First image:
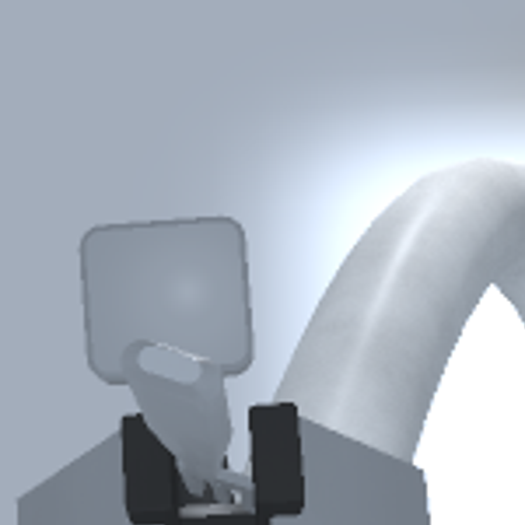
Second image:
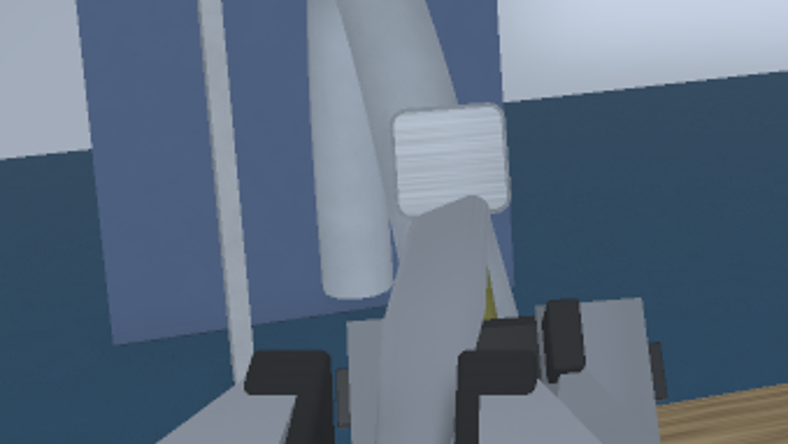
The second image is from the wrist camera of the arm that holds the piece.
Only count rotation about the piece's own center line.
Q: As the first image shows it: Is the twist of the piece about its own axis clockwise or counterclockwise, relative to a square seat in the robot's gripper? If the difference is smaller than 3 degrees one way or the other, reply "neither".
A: Clockwise
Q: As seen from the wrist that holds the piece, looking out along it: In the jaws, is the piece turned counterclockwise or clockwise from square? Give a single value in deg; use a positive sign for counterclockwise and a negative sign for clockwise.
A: 22
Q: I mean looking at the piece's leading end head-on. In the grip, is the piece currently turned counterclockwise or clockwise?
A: Clockwise
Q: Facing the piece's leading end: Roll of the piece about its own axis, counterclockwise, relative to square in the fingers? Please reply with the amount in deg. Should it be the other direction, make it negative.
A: -22
